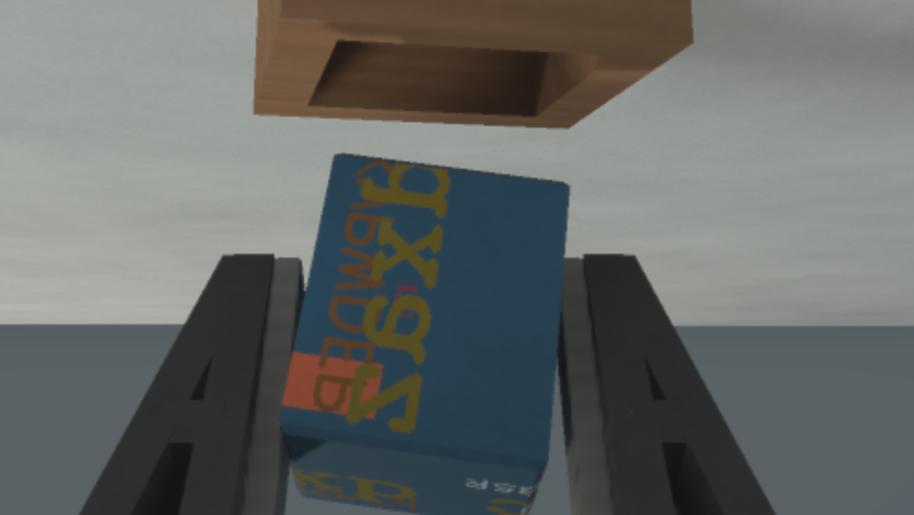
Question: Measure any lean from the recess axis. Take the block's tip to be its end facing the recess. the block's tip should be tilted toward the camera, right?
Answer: yes
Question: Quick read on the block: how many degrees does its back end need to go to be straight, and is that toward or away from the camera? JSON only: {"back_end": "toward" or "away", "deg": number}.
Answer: {"back_end": "away", "deg": 18}
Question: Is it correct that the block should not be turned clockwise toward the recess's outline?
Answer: No
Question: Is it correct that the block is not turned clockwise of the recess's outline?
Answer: Yes
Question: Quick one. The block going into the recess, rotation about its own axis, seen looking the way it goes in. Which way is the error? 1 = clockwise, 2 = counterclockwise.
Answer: 2
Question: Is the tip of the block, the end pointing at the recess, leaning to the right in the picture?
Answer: Yes
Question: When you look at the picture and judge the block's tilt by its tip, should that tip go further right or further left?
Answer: The tip should go further left.
